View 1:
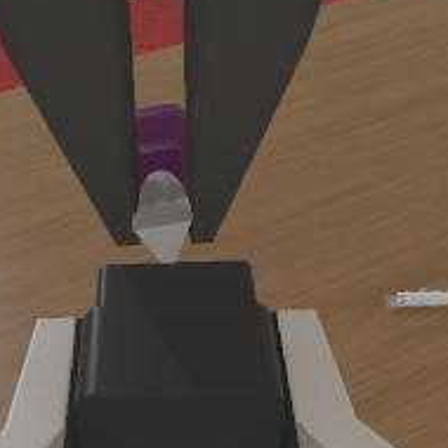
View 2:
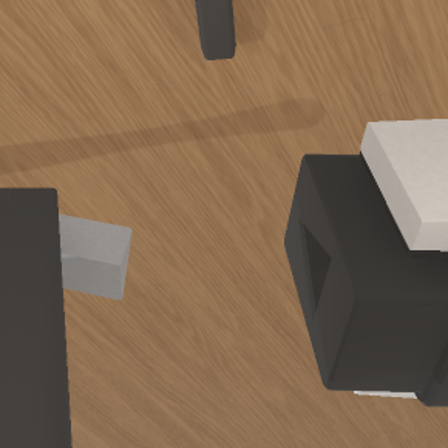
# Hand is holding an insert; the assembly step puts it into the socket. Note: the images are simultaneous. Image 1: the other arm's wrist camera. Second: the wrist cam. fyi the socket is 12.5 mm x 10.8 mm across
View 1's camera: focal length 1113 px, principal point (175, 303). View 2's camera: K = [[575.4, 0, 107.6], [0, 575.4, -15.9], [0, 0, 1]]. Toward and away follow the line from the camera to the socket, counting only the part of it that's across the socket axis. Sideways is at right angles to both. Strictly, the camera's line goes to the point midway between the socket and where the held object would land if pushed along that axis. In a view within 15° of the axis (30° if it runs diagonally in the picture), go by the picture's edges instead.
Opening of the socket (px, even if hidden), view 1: (177, 331)
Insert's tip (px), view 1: (165, 241)
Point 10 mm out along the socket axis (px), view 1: (175, 294)
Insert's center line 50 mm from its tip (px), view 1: (161, 168)
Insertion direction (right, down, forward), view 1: [0.02, 0.54, -0.84]
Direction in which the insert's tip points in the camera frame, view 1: [0.02, 0.36, -0.93]
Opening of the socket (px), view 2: (313, 264)
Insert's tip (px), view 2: (125, 264)
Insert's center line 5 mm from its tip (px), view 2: (92, 257)
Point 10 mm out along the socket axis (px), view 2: (243, 262)
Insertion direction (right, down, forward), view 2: [1.00, 0.01, -0.02]
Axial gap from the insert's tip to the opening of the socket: 27.2 mm
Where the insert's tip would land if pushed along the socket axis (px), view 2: (310, 268)
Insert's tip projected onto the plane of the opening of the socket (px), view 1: (167, 334)

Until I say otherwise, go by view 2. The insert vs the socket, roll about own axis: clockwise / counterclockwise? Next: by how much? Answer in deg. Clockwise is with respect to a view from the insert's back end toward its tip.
Clockwise, 7.7°

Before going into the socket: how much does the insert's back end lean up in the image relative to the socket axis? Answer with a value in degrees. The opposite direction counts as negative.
9.3

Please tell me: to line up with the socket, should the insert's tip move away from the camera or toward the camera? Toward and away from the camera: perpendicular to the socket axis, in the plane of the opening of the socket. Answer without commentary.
Toward

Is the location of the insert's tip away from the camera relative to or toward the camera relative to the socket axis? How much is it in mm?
Away, 1.4 mm

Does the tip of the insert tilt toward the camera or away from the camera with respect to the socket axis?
Toward
